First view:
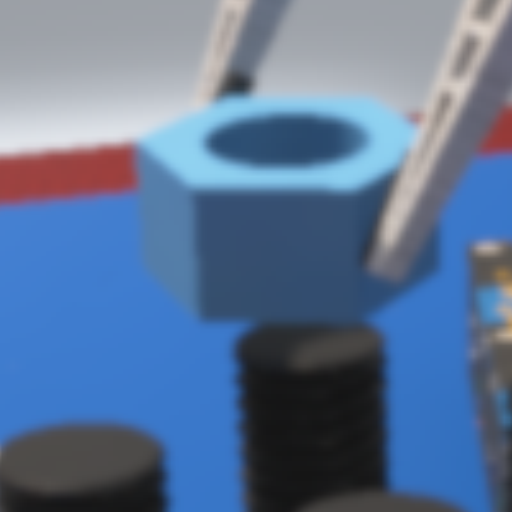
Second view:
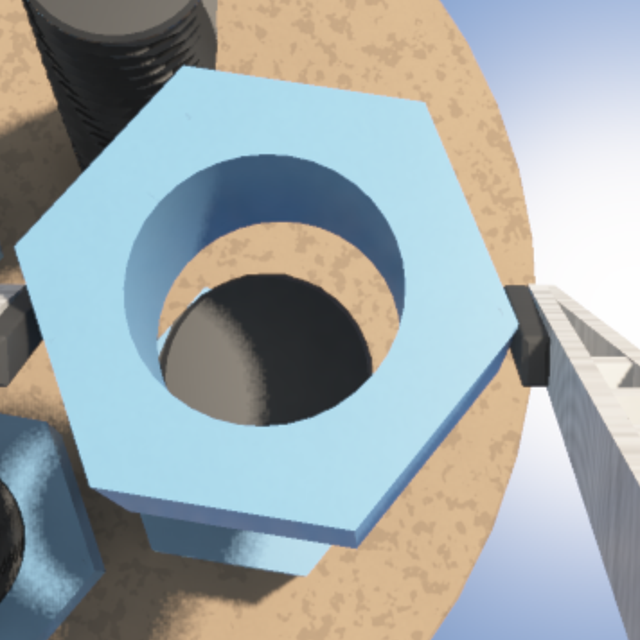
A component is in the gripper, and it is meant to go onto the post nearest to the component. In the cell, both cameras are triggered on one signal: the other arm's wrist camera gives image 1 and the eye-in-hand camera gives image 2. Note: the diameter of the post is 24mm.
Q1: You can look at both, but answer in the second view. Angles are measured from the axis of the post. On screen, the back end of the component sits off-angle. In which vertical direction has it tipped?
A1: Up

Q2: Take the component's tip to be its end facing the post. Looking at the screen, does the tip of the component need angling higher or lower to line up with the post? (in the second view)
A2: Higher

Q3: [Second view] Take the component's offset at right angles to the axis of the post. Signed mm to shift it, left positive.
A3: 1 mm

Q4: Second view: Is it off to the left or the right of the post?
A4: right

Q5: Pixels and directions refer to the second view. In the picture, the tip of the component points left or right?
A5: right

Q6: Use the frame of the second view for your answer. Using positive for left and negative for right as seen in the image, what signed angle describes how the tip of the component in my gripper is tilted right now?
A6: -6°

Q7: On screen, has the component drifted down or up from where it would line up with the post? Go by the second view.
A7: Up
